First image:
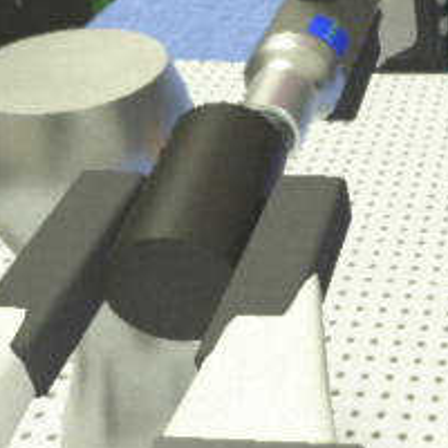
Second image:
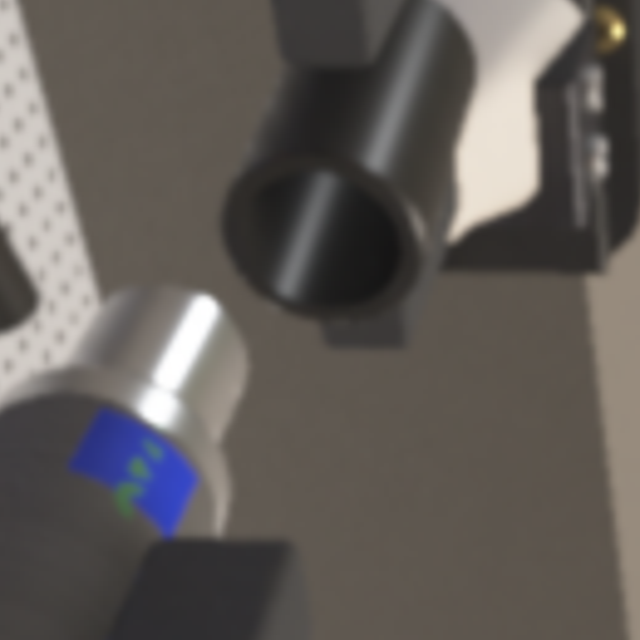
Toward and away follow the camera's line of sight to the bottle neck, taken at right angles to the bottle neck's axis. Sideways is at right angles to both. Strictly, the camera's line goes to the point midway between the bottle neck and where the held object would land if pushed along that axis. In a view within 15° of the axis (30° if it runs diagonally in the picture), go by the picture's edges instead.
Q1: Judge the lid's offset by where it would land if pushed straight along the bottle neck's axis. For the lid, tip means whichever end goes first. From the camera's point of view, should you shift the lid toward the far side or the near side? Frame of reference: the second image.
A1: The far side

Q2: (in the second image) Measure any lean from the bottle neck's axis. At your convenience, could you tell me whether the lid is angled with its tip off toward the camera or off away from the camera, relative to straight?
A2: Away

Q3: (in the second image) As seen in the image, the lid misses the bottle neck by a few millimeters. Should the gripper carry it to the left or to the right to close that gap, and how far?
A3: To the left, 6.4 mm

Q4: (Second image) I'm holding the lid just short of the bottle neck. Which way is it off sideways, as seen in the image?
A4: Right.

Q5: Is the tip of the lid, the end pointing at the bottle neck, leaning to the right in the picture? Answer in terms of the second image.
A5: Yes
